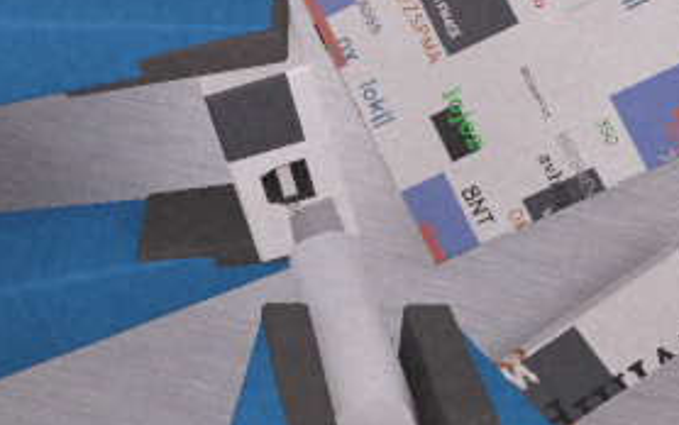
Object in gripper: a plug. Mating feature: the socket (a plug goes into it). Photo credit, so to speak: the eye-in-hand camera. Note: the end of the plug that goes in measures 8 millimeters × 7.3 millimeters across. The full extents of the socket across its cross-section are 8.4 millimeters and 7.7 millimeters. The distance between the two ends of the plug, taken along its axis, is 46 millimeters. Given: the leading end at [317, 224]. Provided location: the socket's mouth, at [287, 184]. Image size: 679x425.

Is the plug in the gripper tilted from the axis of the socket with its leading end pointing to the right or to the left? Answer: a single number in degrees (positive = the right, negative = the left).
1
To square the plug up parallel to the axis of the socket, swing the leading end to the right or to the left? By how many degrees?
1° left
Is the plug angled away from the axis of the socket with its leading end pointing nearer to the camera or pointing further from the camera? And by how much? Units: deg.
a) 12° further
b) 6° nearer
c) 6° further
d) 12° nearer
a
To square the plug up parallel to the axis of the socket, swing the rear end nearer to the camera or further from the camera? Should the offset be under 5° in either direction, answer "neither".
further
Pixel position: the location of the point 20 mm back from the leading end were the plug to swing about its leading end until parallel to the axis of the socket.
[350, 325]
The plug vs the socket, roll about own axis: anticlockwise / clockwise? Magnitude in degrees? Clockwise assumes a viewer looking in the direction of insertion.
4° anticlockwise
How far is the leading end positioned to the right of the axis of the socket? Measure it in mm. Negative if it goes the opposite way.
2.5
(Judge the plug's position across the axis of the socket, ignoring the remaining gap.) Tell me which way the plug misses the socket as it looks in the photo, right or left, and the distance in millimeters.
Right, 2.5 millimeters
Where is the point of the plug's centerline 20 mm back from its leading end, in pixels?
[339, 303]
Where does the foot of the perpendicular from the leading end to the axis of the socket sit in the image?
[299, 222]
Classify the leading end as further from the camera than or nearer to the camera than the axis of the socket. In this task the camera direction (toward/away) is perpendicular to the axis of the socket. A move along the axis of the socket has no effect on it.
further
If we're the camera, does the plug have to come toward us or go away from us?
toward us
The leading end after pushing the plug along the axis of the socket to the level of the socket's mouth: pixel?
[304, 186]
